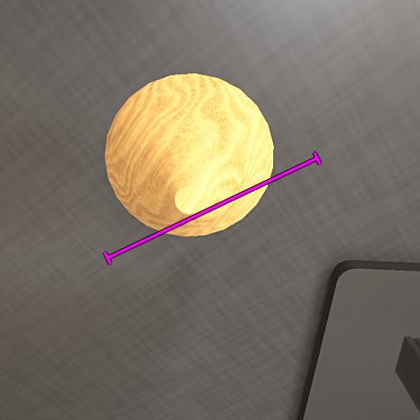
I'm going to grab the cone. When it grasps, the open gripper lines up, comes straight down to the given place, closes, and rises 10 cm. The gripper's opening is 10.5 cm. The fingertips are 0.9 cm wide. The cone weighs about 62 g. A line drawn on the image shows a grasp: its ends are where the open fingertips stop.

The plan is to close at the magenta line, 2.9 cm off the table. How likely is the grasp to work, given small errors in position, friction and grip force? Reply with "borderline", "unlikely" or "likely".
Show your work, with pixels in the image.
Open fingertips: [107, 257] and [317, 158]
Way in: clear.
The fingers overlap it by 1.2 cm from their tips.
They meet a corner or a slope.
That's too steep for friction to hold.
Answer: unlikely
